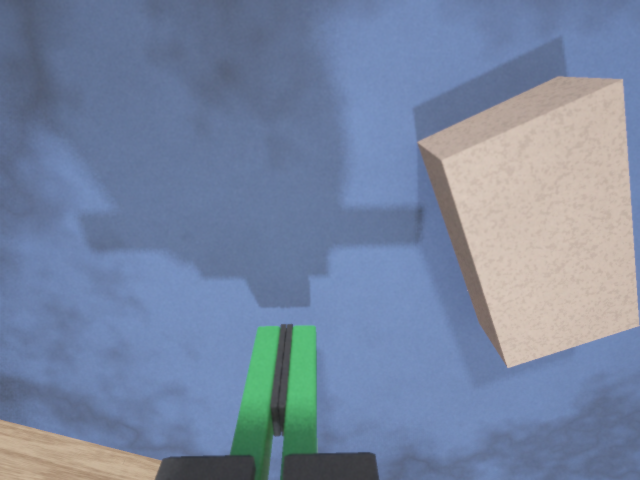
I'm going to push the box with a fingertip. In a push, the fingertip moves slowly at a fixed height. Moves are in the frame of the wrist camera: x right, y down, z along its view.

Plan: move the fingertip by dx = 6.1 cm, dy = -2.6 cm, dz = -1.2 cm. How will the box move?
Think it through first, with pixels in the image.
The push goes from [287, 337] to [510, 253].
In the image, it goes mostly right.
The center of mass is at [530, 235]. Projected to the push's height, it's at [539, 242].
The push's line passes through the center of mass.
Pushing right, through the center of mass, slides it with almost no turn.
Answer: It slides along with almost no turn.

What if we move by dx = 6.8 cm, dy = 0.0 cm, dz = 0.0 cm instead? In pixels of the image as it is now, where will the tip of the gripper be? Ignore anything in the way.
[511, 337]
